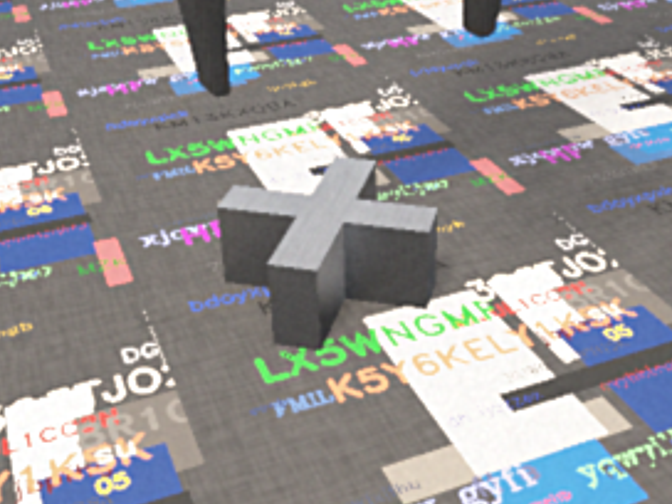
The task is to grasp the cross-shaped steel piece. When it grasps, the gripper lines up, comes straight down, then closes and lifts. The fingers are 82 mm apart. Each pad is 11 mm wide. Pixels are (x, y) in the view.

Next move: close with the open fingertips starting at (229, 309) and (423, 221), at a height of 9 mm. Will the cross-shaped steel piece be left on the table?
No
